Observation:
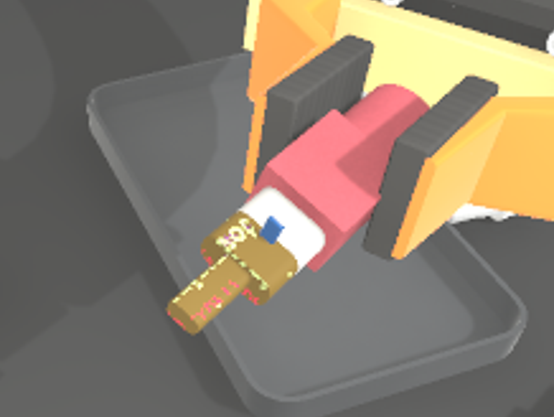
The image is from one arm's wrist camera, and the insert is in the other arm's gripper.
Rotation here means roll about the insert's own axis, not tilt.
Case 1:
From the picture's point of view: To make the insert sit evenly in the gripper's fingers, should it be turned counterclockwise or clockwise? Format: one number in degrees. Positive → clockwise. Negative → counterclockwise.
-20
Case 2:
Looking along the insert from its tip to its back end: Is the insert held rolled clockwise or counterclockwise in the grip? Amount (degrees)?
Clockwise, 20°
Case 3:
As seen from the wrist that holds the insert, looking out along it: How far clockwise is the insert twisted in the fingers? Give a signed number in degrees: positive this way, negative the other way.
-20
